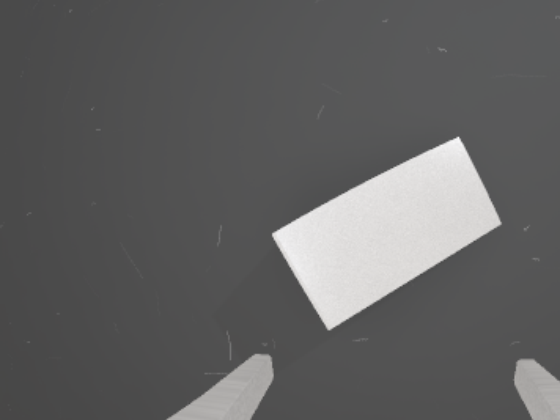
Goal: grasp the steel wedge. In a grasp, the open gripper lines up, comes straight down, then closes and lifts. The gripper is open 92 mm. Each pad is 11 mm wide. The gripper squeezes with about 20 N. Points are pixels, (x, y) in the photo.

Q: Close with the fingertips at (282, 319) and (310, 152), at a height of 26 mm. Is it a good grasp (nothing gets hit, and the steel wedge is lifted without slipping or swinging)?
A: No.
